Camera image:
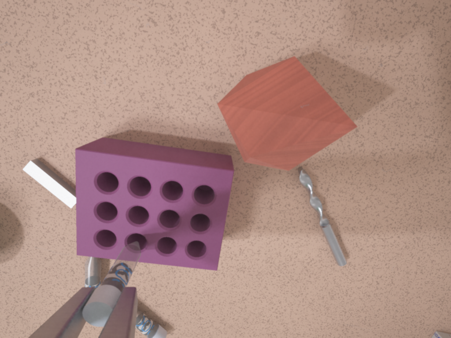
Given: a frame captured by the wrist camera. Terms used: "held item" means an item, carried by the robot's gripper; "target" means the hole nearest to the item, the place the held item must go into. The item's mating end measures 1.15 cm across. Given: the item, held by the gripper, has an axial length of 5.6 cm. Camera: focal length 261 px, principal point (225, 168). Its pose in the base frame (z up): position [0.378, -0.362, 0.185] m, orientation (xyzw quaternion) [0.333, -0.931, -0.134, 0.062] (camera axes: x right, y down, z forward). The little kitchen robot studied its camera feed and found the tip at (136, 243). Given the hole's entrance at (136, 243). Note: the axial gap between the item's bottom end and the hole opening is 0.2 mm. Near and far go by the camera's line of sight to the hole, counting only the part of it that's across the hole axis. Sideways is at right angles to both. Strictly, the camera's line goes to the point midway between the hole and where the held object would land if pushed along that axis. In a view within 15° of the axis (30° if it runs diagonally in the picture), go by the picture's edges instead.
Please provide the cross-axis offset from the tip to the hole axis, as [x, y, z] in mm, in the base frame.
[0.1, 0.0, 0.0]

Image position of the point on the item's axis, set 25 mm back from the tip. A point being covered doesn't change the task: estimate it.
(122, 268)

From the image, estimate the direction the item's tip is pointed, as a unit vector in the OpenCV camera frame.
[-0.03, -0.29, 0.96]

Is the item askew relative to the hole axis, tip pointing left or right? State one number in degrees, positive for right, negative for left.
0.0

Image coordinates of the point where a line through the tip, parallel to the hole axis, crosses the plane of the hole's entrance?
(136, 243)

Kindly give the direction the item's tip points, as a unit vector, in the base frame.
[0.00, 0.00, -1.00]

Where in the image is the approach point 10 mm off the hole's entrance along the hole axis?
(131, 252)

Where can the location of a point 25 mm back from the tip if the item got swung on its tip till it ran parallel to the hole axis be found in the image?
(122, 268)

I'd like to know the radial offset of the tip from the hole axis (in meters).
0.0001
